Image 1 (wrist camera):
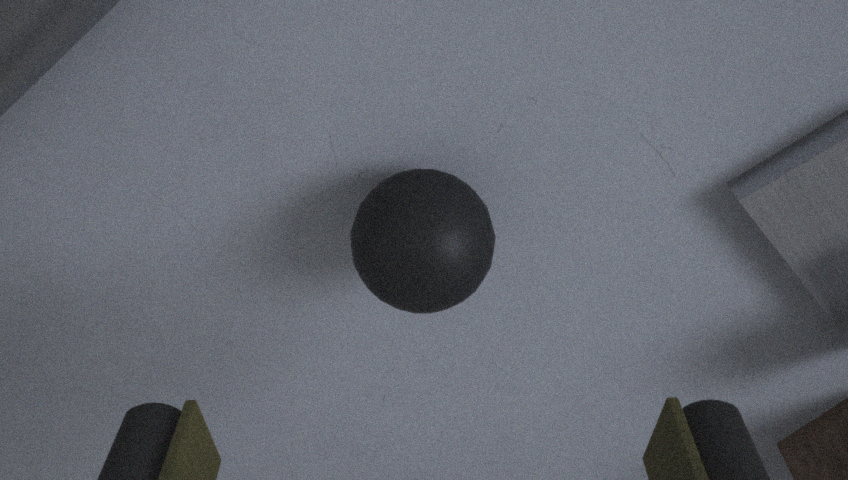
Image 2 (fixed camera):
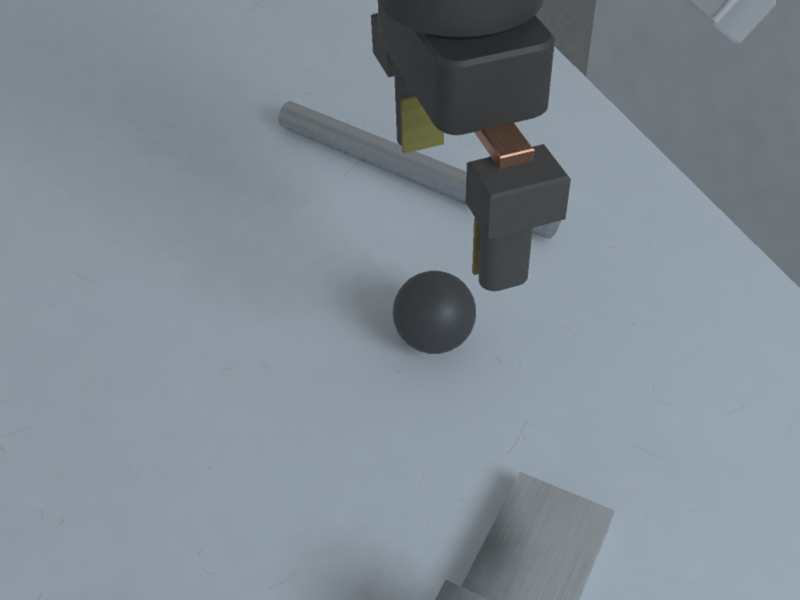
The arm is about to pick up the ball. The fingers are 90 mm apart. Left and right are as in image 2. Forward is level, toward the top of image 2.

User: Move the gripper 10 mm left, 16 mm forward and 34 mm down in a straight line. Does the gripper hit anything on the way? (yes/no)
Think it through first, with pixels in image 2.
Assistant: Path of the gripper's tip: (456, 203) to (434, 236)
Height above the table: 93 mm to 59 mm
Nothing is in the way.
Answer: no
